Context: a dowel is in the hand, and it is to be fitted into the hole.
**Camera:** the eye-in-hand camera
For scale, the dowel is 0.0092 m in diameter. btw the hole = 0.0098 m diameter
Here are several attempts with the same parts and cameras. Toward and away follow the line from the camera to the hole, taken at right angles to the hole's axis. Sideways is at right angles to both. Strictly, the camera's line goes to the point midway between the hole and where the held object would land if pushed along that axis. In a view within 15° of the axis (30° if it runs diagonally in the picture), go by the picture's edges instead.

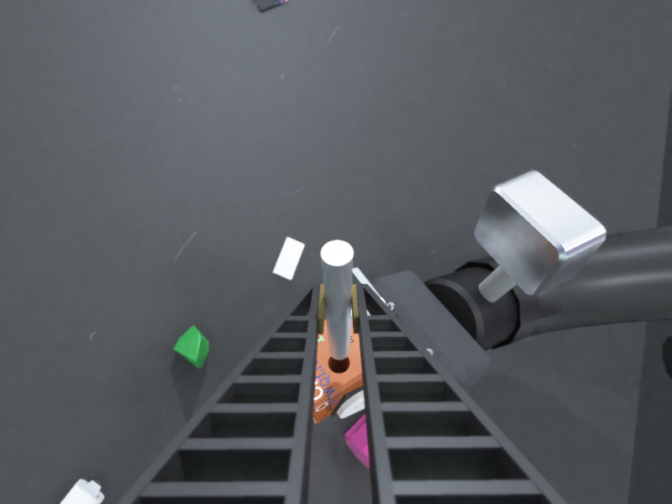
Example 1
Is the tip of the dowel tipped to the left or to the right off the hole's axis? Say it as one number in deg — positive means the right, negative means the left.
0

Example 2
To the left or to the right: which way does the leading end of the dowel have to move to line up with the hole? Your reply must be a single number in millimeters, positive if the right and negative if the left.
-0.2

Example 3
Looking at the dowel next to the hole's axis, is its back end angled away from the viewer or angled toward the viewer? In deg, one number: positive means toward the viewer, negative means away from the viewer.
-2
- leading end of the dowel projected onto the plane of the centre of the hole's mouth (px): (339, 362)

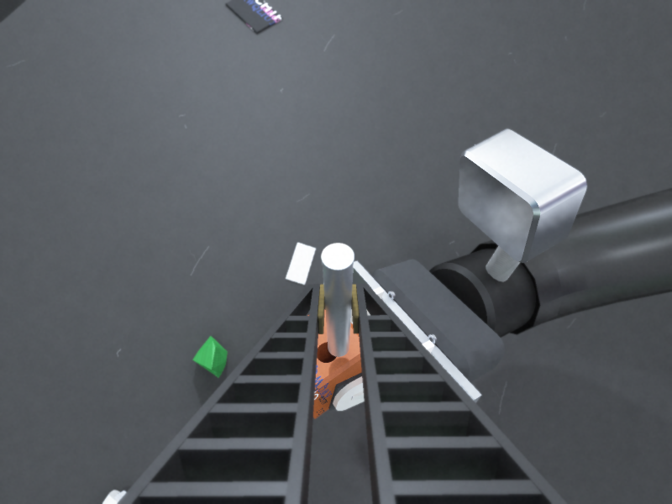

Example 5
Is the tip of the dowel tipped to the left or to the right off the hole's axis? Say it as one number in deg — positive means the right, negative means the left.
-8

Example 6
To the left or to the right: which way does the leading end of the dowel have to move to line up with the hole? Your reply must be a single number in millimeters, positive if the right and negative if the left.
-5.5

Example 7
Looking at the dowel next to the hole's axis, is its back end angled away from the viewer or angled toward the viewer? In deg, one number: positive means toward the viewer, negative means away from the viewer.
6
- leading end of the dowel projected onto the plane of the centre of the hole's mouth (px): (341, 353)

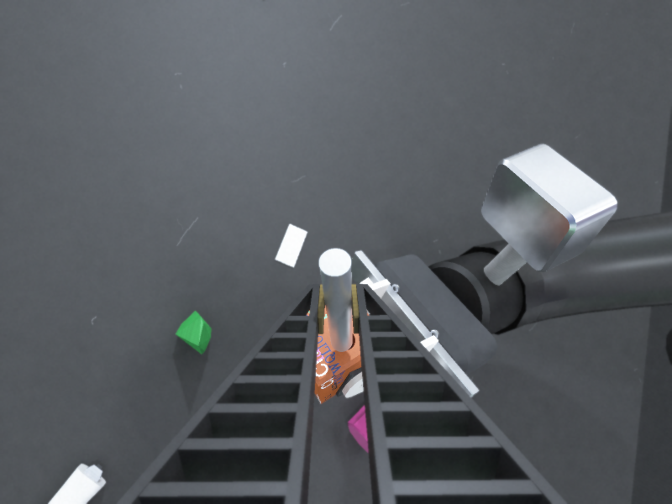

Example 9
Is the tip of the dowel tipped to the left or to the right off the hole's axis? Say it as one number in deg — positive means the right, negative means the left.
2

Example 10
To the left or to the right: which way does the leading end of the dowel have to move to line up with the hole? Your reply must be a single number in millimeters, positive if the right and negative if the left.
1.2

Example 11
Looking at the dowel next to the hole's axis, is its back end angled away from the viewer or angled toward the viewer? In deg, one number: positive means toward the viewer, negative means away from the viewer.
4
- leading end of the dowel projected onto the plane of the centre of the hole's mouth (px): (341, 346)

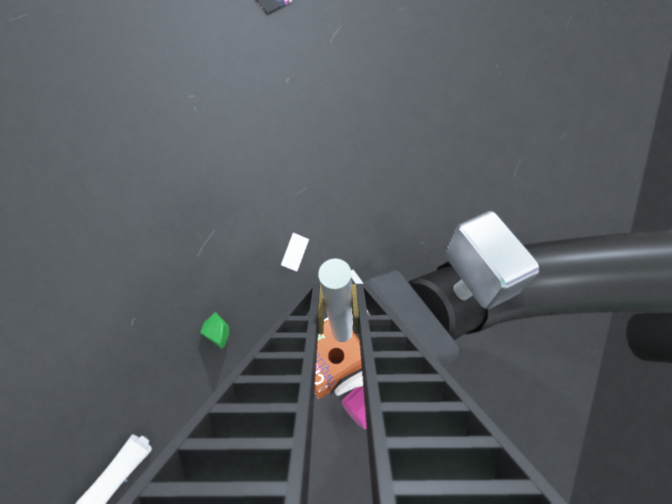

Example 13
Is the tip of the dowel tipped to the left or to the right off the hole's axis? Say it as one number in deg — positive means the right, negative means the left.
2

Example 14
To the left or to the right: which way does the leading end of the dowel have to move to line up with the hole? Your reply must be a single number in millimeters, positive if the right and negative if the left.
-3.0

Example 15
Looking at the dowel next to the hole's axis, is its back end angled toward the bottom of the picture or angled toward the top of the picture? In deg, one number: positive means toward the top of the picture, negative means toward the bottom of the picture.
-4
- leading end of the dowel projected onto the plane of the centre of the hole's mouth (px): (341, 368)

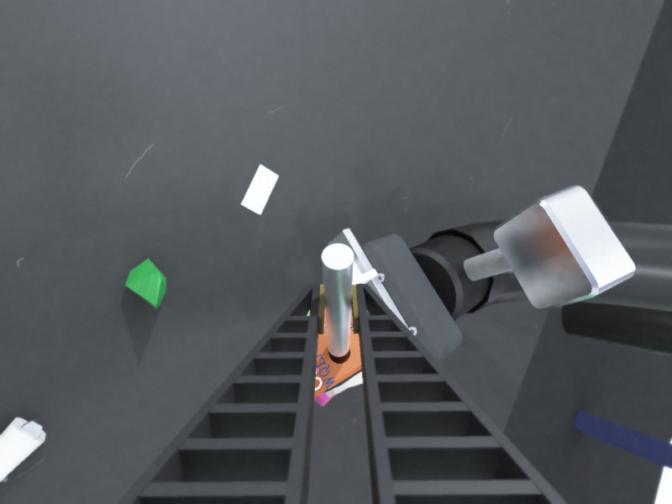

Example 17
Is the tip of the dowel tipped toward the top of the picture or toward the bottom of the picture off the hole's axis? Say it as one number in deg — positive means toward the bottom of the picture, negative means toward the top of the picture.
20

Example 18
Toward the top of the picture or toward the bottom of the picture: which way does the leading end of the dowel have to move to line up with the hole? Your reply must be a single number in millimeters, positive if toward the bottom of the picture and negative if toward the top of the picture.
2.2

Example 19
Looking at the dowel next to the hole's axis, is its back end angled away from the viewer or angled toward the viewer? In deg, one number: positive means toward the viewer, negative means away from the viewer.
5
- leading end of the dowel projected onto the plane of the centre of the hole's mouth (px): (336, 347)

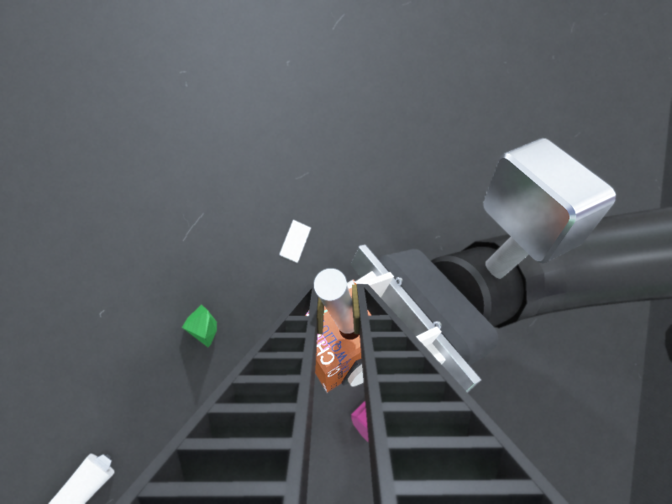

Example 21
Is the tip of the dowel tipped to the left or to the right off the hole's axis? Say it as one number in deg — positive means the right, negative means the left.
5

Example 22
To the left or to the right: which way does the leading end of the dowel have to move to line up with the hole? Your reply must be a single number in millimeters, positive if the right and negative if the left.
1.2

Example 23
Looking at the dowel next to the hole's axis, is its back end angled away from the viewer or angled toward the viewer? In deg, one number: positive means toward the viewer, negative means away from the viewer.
17
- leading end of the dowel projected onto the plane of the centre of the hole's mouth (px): (347, 330)

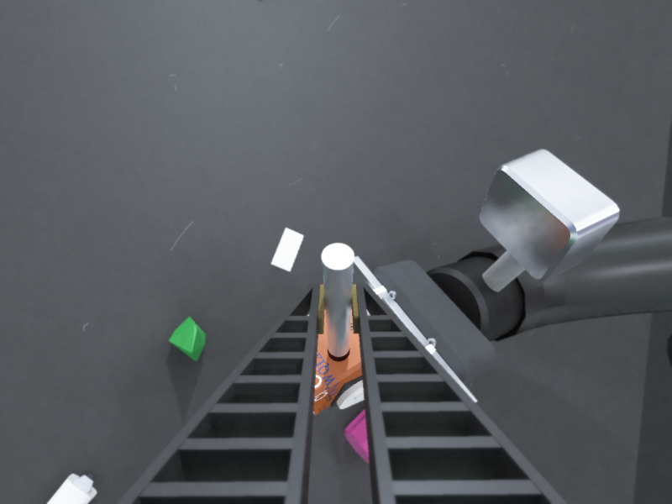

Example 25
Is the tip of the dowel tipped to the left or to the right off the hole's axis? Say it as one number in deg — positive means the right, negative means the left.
0

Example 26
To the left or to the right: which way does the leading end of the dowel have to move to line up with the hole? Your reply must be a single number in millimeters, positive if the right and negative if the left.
0.0

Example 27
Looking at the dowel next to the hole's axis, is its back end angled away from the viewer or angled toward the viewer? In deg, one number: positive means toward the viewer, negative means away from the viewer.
0
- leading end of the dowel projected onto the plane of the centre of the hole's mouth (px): (338, 350)

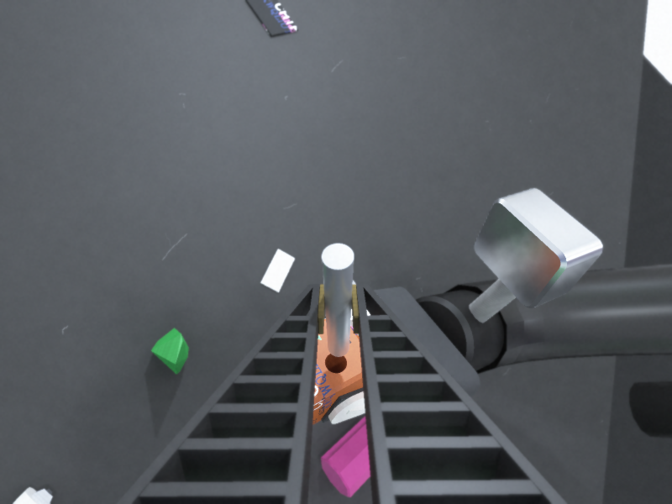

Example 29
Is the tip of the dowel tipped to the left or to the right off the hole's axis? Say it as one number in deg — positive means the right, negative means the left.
5

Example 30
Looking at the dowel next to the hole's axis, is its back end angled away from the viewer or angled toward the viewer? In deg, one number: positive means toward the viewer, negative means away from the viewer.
7
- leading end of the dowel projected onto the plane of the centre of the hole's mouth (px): (336, 358)
